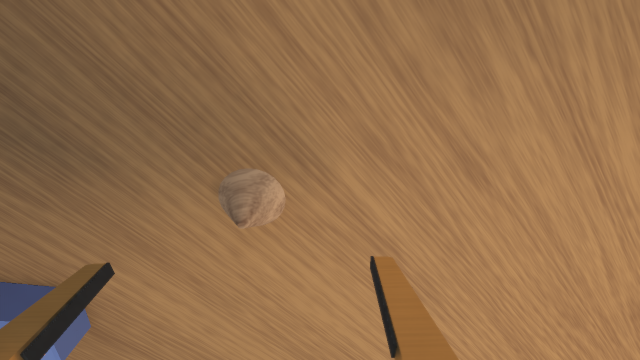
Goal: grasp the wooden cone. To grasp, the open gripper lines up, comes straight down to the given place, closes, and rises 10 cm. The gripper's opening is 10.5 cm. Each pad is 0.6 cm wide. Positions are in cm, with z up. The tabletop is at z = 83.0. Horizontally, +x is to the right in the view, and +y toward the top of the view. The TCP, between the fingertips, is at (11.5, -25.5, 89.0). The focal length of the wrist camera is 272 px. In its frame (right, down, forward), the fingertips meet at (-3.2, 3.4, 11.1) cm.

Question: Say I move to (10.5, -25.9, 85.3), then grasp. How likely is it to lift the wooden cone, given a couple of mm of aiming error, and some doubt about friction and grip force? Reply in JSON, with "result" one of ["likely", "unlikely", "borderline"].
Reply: {"result": "borderline"}

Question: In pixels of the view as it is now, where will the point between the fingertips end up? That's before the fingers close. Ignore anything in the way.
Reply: (242, 220)

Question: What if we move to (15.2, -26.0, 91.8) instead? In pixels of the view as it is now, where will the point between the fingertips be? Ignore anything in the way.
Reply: (336, 339)

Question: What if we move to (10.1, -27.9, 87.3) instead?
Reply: (229, 277)

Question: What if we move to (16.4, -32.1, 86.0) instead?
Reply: (346, 308)

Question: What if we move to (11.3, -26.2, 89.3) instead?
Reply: (238, 284)

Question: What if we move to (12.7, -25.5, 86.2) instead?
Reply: (279, 223)
